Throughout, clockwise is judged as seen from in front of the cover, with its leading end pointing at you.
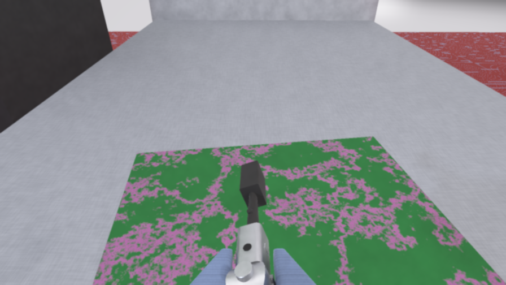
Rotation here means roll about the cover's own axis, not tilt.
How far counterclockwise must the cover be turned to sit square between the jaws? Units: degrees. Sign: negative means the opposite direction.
20
